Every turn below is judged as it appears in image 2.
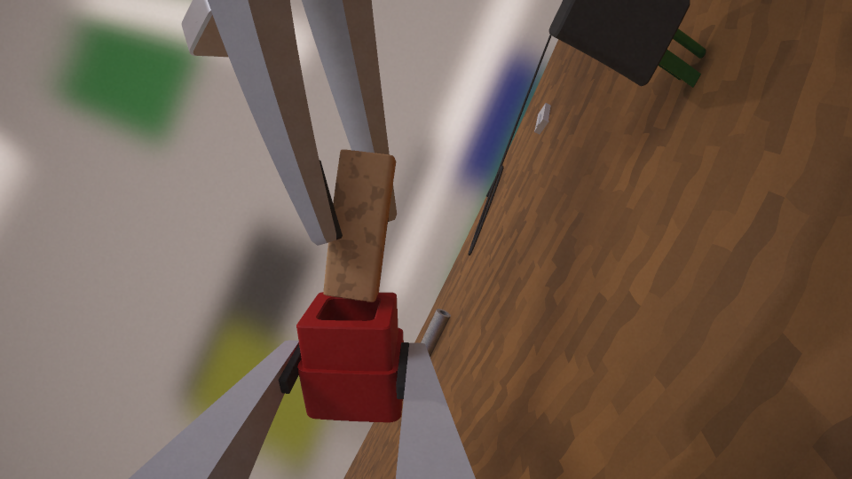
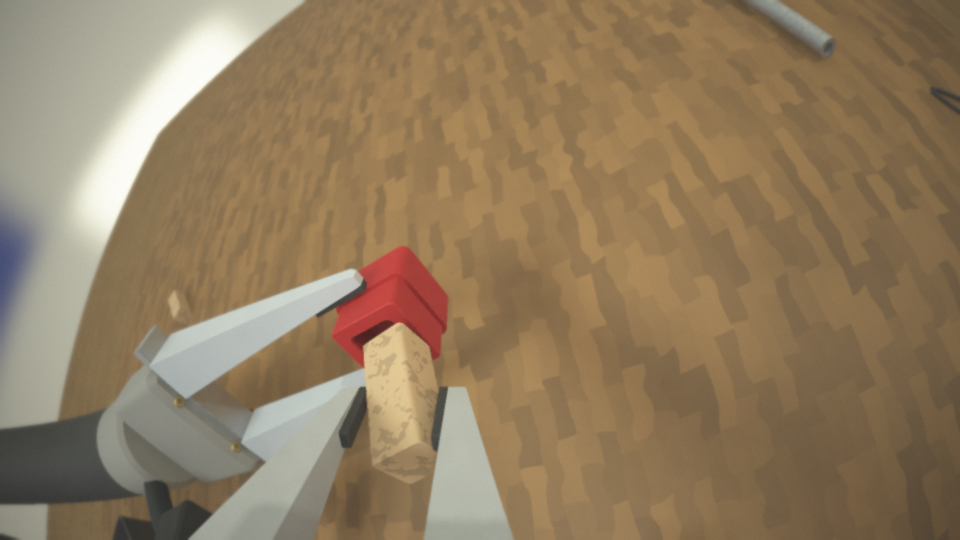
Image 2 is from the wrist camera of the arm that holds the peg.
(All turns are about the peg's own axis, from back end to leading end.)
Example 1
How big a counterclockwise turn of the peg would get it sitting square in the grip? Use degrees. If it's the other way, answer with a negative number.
-30
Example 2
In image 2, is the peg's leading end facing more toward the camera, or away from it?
Away
